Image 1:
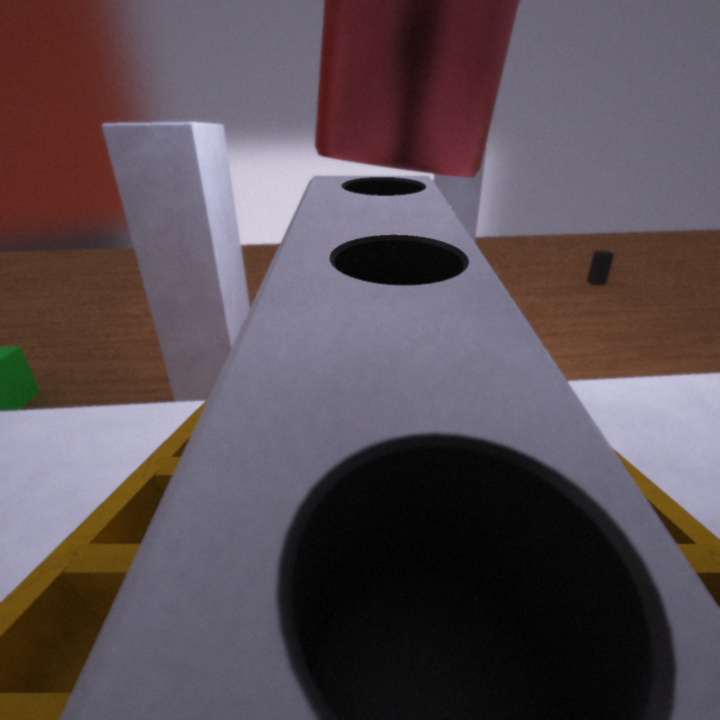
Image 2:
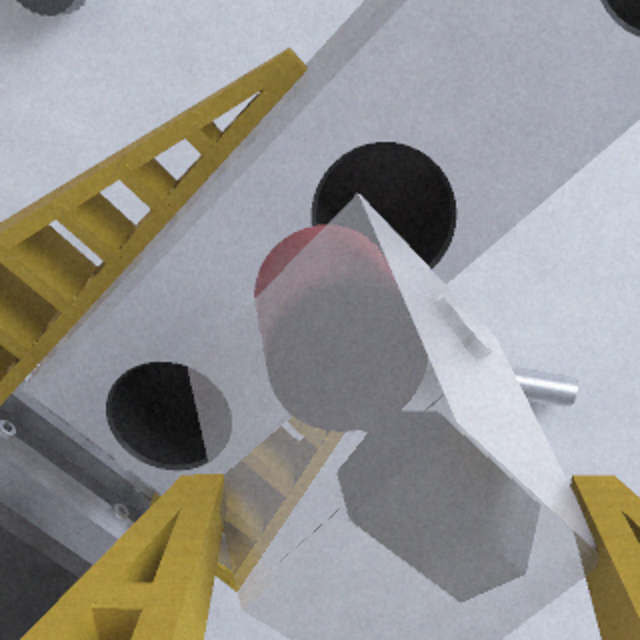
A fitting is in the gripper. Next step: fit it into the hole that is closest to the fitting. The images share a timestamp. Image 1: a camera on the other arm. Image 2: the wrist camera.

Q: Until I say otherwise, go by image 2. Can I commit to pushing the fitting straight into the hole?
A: No. Tilt the fitting's rear end 10° left, pivoting on its leading end. Move the fitting 10.3 mm right and 7.1 mm to the near side. Then push it straight in.

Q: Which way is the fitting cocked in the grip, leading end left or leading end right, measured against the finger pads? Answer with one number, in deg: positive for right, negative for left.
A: -10

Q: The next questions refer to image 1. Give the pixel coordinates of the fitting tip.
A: [395, 165]

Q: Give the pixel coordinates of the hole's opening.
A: [398, 256]

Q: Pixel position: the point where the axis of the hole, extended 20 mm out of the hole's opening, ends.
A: [404, 141]

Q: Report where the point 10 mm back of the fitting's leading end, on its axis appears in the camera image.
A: [407, 84]

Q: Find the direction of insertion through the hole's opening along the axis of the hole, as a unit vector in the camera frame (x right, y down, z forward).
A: [0.00, 0.83, 0.56]

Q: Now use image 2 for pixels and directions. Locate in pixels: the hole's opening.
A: [383, 218]

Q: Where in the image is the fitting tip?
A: [323, 292]

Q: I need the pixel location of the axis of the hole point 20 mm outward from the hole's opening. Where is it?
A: [386, 256]

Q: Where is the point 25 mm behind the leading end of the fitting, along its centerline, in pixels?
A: [347, 357]

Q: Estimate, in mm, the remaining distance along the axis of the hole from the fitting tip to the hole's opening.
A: 18.3 mm

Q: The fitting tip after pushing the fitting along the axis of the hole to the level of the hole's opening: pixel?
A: [327, 254]

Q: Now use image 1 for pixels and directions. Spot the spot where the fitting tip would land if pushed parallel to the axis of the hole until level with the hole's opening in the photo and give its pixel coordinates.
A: [390, 282]

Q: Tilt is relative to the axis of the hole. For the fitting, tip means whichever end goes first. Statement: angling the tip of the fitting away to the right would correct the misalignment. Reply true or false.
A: true

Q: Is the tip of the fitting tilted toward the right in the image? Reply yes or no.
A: no

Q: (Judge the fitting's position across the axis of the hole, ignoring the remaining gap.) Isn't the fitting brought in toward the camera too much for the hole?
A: Yes

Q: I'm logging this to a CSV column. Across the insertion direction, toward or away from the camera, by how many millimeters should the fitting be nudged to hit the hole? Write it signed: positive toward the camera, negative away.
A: -12.4
